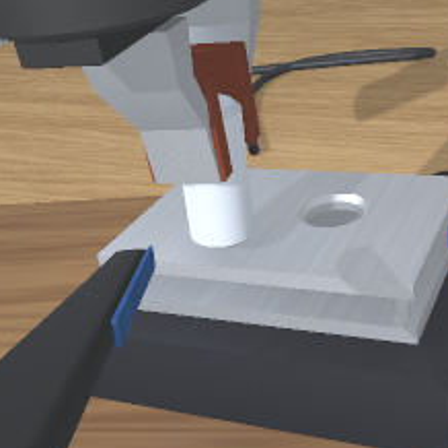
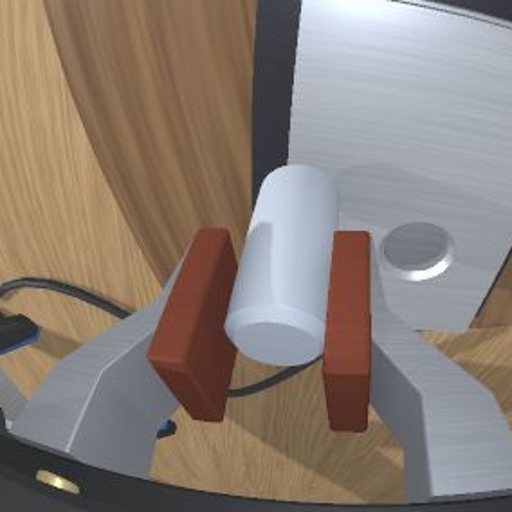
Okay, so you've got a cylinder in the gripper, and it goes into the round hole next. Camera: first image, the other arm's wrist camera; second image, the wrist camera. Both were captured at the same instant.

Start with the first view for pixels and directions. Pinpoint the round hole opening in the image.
[333, 209]
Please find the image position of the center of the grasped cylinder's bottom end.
[223, 236]
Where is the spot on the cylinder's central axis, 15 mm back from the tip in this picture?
[217, 192]
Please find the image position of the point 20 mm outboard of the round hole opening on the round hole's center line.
[325, 154]
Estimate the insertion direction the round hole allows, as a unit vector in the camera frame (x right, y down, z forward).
[0.13, 0.85, 0.51]
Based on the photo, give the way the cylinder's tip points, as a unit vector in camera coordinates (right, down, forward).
[0.06, 0.85, 0.52]
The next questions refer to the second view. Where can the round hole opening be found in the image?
[416, 253]
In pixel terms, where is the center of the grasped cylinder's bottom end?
[300, 192]
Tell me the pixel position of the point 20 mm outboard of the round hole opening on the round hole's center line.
[423, 304]
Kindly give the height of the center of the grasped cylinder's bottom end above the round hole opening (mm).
8.0 mm
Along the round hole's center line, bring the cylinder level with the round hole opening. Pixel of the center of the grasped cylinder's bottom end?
[304, 175]
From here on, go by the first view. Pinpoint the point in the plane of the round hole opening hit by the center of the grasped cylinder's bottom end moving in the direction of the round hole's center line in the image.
[228, 258]
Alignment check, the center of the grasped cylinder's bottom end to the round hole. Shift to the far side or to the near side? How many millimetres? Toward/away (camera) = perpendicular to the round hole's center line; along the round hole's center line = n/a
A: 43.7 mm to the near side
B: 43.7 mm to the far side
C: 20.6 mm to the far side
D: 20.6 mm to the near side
C
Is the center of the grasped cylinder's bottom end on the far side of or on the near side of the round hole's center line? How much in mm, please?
Near side, 20.6 mm
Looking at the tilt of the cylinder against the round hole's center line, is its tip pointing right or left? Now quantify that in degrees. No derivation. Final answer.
Left, 4.3 deg
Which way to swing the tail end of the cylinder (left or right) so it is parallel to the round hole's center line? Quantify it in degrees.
Left, 4.3 deg
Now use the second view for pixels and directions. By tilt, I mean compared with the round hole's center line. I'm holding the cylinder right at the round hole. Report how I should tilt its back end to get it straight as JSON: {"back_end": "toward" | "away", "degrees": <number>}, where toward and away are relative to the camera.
{"back_end": "toward", "degrees": 4.3}
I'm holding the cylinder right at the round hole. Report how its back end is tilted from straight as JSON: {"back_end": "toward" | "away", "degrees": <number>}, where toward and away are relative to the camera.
{"back_end": "away", "degrees": 4.3}
